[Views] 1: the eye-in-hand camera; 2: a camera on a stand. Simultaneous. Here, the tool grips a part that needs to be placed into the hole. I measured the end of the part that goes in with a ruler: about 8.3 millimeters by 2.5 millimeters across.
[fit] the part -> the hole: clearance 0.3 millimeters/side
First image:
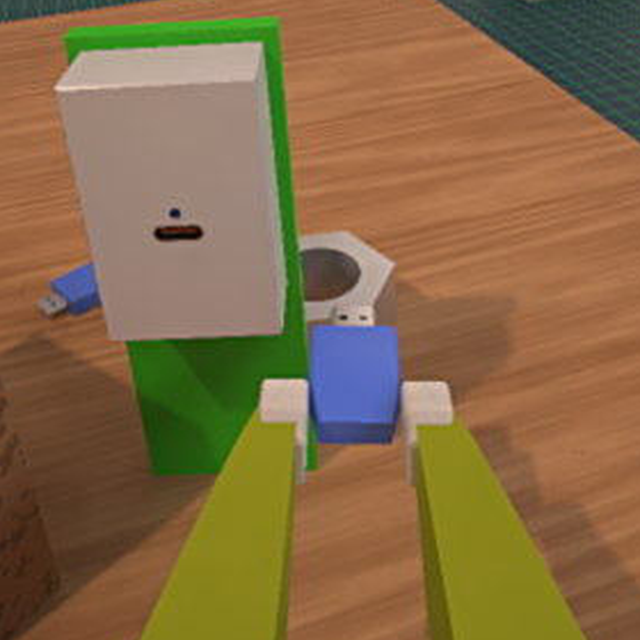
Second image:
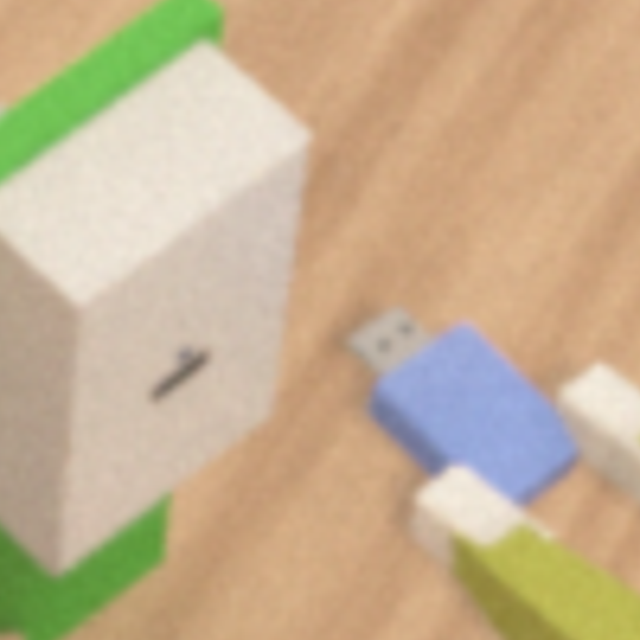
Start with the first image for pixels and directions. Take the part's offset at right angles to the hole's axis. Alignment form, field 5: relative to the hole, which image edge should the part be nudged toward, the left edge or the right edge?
Left edge

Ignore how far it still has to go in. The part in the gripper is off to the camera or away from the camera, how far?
Away from the camera, 12.0 mm.

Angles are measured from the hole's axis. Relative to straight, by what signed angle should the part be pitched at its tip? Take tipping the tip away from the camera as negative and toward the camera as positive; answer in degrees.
-4°

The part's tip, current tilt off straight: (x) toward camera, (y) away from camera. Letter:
x
